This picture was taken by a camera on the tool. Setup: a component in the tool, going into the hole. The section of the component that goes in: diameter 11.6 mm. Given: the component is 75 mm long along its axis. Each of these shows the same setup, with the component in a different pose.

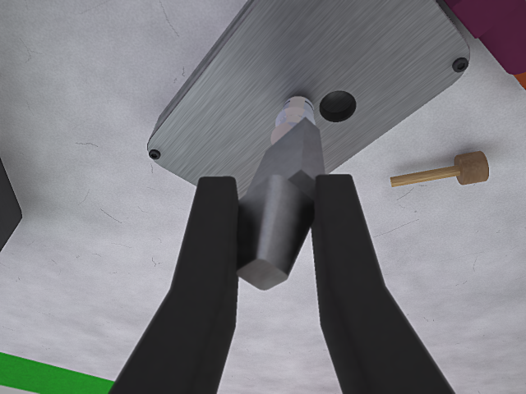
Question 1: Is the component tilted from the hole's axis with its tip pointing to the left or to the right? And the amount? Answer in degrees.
Right, 6 deg
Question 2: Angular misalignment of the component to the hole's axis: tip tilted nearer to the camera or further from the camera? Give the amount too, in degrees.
Further, 6 deg
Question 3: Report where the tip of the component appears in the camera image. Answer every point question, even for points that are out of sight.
(298, 109)
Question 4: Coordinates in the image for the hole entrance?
(337, 107)
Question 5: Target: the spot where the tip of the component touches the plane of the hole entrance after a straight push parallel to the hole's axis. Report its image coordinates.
(298, 106)
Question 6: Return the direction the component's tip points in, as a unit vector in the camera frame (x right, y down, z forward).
[0.17, -0.66, 0.73]

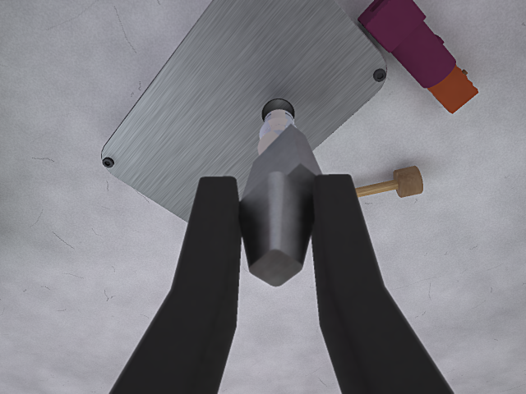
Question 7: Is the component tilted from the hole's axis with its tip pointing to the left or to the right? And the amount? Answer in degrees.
Right, 2 deg
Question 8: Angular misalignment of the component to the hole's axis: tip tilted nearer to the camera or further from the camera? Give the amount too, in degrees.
0 deg
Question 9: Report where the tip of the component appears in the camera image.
(279, 123)
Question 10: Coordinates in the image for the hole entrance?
(278, 114)
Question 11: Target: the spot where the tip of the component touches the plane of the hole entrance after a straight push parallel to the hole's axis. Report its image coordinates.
(278, 110)
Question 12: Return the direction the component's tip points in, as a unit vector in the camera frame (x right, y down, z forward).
[0.03, -0.58, 0.81]

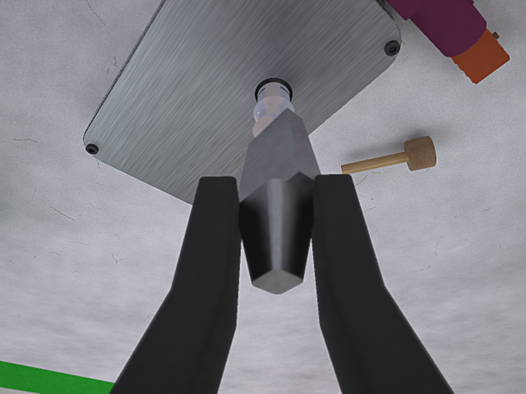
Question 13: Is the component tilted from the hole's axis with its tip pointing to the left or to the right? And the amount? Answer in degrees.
0 deg
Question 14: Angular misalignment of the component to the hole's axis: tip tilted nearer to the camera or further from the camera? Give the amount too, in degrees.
0 deg
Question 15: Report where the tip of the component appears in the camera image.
(273, 95)
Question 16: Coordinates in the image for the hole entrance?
(273, 94)
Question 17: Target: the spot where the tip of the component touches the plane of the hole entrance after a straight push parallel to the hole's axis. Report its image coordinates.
(273, 94)
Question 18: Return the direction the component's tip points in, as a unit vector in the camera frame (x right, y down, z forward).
[0.00, -0.75, 0.66]

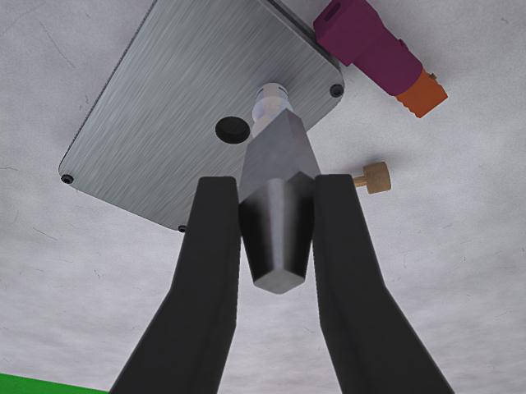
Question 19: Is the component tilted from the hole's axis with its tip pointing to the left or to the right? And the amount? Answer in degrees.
0 deg
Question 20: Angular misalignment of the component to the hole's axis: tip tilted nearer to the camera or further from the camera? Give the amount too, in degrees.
0 deg
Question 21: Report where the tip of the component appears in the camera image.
(272, 96)
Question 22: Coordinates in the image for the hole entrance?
(232, 130)
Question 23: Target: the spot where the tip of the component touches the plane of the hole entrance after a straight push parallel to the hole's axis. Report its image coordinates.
(272, 96)
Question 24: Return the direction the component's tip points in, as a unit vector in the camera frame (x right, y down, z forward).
[-0.02, -0.74, 0.67]
